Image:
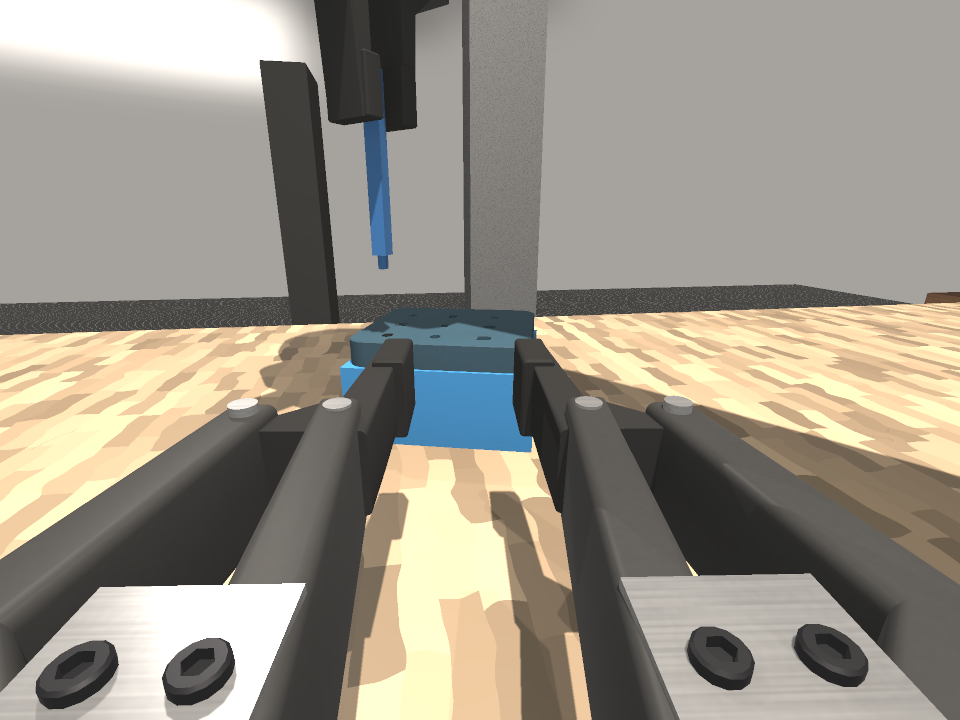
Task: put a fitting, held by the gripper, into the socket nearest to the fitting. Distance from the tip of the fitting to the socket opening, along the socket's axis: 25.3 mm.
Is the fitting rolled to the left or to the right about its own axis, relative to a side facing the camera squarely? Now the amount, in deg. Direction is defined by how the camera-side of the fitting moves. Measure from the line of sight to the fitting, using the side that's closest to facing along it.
Can't tell exactly from this view: probably between 32 degrees left and 4 degrees right. I'd look again from closer, or from another side.
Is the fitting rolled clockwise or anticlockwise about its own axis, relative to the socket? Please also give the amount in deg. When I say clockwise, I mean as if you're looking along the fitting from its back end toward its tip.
Can't tell exactly from this view: probably between 28 degrees clockwise and 8 degrees anticlockwise. I'd look again from closer, or from another side.
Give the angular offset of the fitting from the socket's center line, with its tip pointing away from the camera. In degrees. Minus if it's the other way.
0
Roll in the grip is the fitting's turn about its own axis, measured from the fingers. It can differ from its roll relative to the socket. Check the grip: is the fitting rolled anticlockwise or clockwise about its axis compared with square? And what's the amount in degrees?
Hard to tell from this view: probably between 8 degrees anticlockwise and 44 degrees anticlockwise. I'd look again from closer, or from another side.
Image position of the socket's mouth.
(387, 335)
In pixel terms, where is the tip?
(383, 268)
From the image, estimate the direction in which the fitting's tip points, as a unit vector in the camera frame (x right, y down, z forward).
[0.00, 0.95, 0.30]
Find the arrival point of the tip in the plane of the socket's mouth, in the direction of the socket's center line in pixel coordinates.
(387, 335)
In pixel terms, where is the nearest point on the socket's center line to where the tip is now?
(383, 268)
